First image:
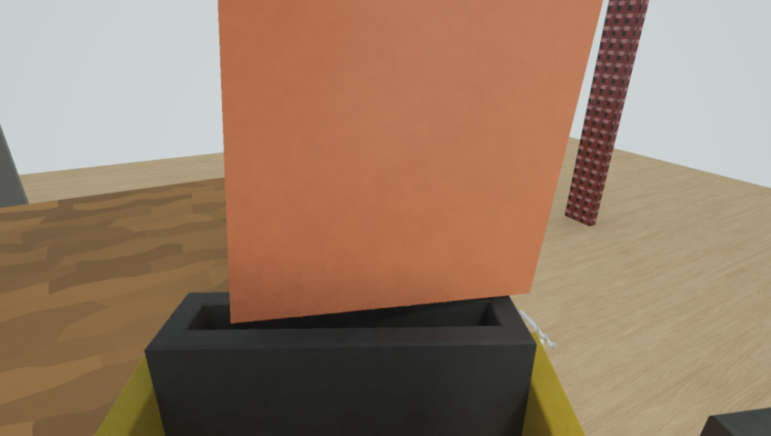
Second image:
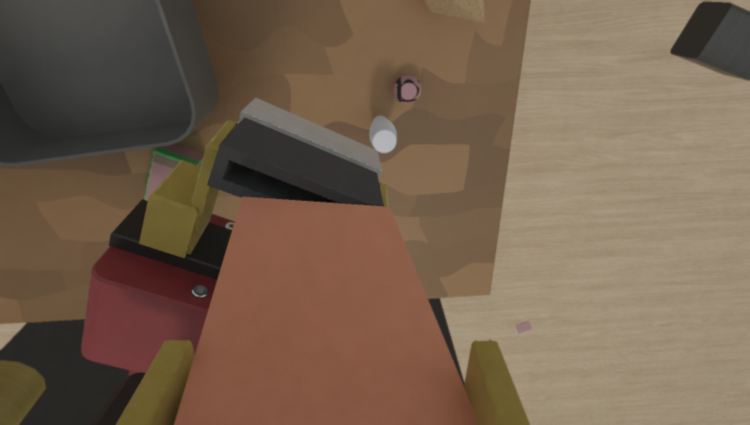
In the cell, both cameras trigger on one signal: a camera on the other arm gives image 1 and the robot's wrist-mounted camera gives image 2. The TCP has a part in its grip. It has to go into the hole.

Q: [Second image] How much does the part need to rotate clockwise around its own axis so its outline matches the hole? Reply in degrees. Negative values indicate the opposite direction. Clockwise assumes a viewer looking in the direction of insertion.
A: +16
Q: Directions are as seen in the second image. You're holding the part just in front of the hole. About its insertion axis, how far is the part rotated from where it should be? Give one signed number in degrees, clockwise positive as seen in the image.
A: -16°
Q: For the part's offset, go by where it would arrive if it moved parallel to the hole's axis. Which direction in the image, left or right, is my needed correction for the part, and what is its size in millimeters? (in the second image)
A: Left, 6.1 mm
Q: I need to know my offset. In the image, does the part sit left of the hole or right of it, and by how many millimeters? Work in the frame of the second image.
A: Right of it, 6.1 mm
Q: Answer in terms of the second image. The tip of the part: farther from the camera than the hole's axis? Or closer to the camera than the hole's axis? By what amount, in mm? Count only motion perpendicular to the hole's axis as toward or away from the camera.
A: 1.5 mm farther
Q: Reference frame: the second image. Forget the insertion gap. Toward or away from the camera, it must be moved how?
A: Toward the camera
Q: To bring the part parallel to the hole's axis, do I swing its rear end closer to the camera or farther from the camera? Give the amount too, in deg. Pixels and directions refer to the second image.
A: 1° closer
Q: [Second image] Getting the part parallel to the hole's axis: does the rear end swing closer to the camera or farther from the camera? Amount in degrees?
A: 1° closer
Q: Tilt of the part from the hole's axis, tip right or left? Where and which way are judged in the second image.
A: Left
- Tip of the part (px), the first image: [391, 296]
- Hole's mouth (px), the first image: [346, 314]
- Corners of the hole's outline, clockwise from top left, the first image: [202, 304], [489, 300], [500, 324], [185, 329]
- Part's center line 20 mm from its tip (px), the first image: [408, 152]
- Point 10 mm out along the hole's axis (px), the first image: [343, 248]
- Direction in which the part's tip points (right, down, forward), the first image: [-0.10, 0.93, 0.35]
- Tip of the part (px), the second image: [317, 210]
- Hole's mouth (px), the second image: [298, 197]
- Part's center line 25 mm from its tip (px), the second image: [321, 260]
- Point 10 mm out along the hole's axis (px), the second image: [294, 213]
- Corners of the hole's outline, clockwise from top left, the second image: [229, 160], [368, 214], [360, 231], [223, 179]
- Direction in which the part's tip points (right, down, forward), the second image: [-0.15, -0.46, 0.87]
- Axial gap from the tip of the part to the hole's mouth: 2.9 mm
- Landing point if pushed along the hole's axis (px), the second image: [318, 206]
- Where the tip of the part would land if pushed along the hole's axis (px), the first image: [391, 314]
